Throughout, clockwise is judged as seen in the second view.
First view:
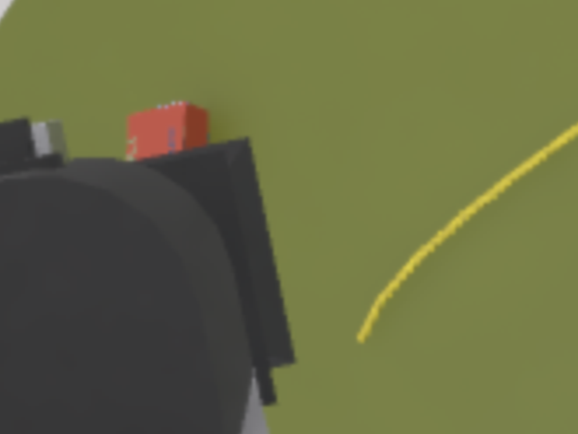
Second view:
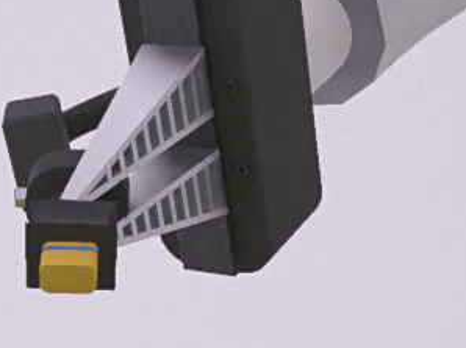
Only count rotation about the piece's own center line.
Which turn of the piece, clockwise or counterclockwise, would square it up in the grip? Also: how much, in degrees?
Counterclockwise, 10.3°
